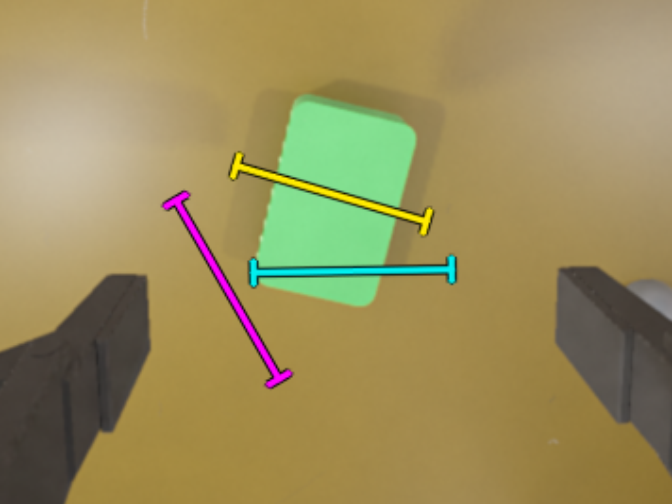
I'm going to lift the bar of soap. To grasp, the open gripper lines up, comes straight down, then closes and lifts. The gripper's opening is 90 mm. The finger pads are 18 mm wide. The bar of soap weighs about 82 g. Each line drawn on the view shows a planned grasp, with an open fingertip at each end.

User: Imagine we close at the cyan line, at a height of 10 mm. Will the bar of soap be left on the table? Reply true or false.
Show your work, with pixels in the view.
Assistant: Open fingertips: [253, 272] and [451, 269]
Way in: clear.
The fingers overlap it by 14 mm from their tips.
Width at the pads: 52 mm
Once gripped, the pads press on it head-on.
Weight: about 82 g
Center of mass: [332, 197], 36 mm horizontally from the middle of where it's gripped
The pads can hold that.
Answer: false
